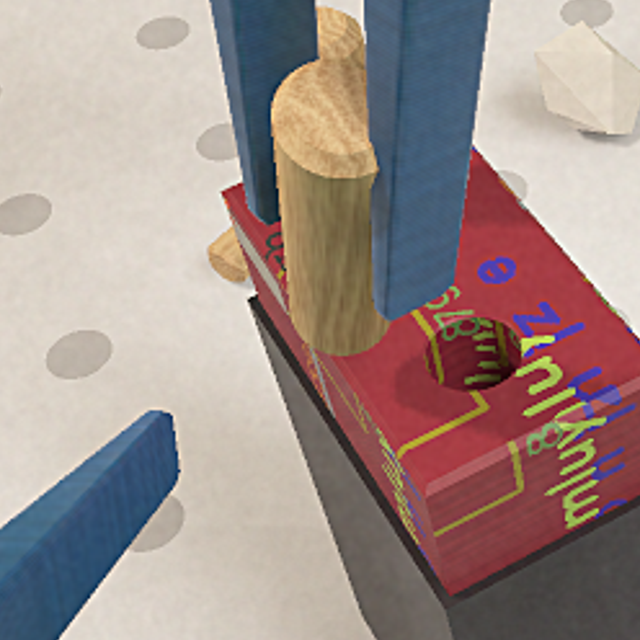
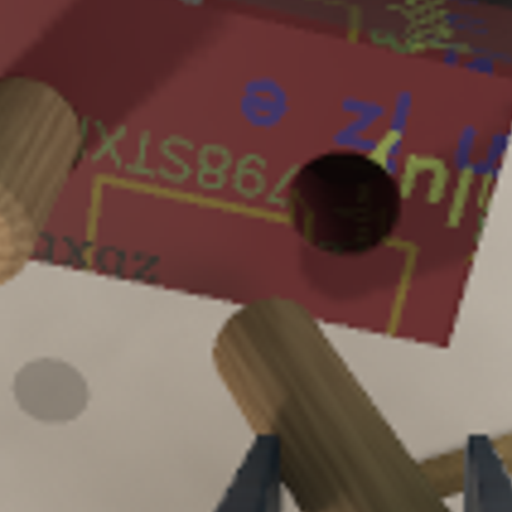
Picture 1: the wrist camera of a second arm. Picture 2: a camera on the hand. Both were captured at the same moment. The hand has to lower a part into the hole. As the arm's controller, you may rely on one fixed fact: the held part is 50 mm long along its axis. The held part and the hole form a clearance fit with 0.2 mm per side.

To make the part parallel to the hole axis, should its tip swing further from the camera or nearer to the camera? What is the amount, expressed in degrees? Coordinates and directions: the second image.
further, 2 deg
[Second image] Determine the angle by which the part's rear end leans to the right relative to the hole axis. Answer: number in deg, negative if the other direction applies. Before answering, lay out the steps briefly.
Tip at (260, 338)
30 mm back along its center line: (360, 491)
If it were straight, that would be at (239, 483)
The difference has a component of 121.7 px to the right
At about 10.12 px/mm, that's 121.7 / 10.12 = 12.0 mm
Its rear end leans asin(12.0 / 30) = 24° that way, so its tip points to the left
Final answer: 24
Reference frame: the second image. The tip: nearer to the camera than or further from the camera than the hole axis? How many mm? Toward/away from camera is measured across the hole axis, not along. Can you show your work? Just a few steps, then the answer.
The second image: tip at (260, 338), hole at (343, 205)
The first image: tip at (341, 313), hole at (473, 351)
Let g be the gap along the axis, d the offset away from the second image's camera, and s the offset to the right in the second image
s ≈ -7.8 mm
In the second image it looks 15.6 mm out along the axis: 0.39 g + 0.92 d + 0.05 s = 15.6
In the first image it looks 7.5 mm out along the axis: 0.66 g - 0.34 d - 0.67 s = 7.5
Solving: g = 10.2 mm, d = 13.1 mm
Final answer: further, 13.1 mm
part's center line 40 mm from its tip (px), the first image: (340, 159)
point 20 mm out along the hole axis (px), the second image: (338, 281)
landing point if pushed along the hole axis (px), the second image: (266, 299)
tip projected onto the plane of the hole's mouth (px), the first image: (356, 365)
